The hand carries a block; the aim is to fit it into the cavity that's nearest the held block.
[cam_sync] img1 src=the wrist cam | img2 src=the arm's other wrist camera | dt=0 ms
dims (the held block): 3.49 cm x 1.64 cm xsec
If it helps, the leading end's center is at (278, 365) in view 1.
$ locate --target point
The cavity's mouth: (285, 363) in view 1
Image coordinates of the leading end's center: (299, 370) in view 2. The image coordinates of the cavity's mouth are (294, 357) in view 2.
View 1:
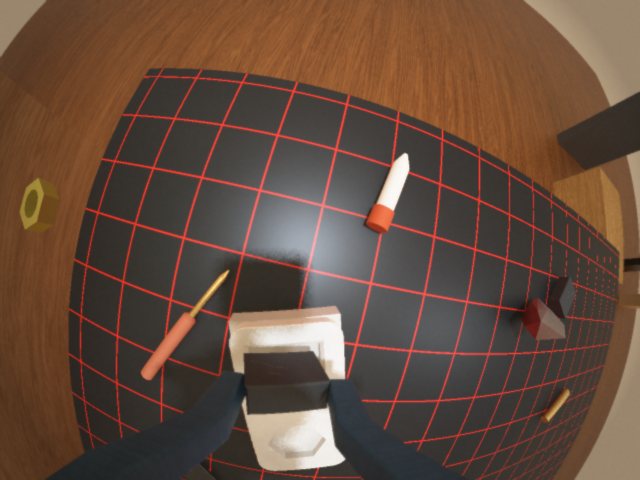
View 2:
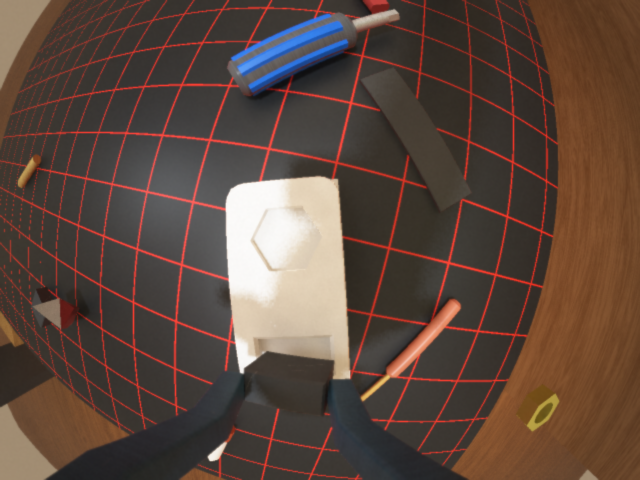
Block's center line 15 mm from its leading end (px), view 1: (283, 381)
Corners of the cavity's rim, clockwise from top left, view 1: (247, 349), (320, 343), (322, 375), (252, 380)
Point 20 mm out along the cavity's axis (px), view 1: (286, 383)
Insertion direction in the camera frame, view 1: [-0.14, -0.01, 0.99]
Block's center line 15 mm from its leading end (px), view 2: (291, 381)
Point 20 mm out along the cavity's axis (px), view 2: (289, 373)
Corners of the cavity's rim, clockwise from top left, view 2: (257, 340), (329, 338), (332, 372), (261, 373)
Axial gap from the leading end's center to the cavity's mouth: 8 mm
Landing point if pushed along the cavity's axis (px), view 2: (301, 363)
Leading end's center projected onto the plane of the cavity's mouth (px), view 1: (278, 358)
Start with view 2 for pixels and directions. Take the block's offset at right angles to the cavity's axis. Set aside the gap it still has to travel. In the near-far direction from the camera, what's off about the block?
It's too far from the camera.
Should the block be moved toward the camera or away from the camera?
toward the camera
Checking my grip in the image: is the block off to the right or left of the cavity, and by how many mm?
Right, 4 mm
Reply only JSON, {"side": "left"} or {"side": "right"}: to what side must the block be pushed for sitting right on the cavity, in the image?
{"side": "left"}
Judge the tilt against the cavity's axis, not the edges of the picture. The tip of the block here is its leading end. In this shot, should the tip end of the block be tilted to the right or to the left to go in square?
It should be tilted to the left.
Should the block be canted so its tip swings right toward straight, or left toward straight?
Left
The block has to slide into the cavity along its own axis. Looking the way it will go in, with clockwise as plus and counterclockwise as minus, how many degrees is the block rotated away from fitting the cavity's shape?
+7°
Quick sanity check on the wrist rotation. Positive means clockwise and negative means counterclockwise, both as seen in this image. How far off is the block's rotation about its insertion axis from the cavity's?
7°
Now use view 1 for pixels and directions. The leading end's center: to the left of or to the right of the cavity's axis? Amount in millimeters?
4 mm left
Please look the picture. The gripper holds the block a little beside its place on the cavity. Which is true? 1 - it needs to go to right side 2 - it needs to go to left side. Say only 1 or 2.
1
